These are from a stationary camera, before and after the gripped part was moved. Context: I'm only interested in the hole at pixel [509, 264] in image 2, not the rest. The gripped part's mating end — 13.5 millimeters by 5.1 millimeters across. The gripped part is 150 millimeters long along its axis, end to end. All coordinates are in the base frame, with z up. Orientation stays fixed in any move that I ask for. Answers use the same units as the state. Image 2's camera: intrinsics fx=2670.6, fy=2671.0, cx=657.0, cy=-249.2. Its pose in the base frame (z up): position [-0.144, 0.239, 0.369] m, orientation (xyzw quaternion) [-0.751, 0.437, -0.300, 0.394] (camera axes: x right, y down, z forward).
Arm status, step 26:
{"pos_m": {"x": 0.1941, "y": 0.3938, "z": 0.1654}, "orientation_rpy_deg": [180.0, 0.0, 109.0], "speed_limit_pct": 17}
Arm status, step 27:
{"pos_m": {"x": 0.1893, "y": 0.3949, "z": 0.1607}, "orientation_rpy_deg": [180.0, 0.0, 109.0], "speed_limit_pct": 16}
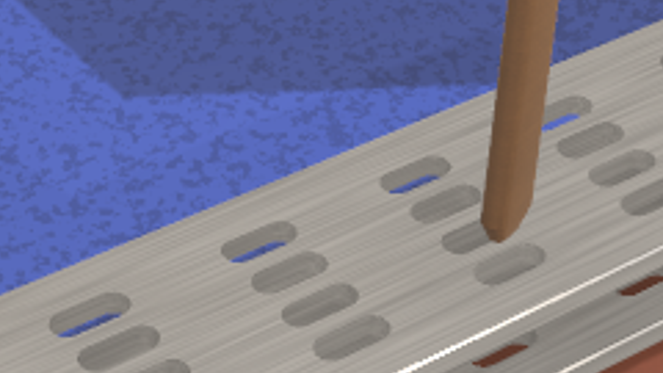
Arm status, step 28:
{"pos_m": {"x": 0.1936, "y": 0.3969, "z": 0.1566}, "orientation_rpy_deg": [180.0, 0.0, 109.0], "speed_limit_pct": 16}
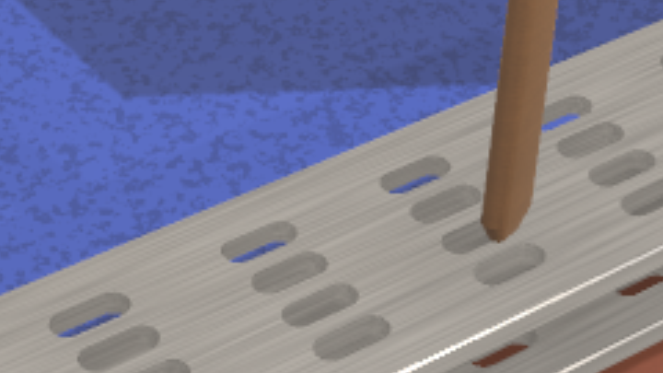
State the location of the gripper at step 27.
{"x": 0.1893, "y": 0.3949, "z": 0.1607}

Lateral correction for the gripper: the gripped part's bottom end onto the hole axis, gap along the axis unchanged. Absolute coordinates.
{"x": 0.1931, "y": 0.3949, "z": 0.1566}

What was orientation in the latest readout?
[180.0, 0.0, 109.0]

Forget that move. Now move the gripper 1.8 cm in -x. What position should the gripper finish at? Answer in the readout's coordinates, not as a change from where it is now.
{"x": 0.1756, "y": 0.3969, "z": 0.1566}
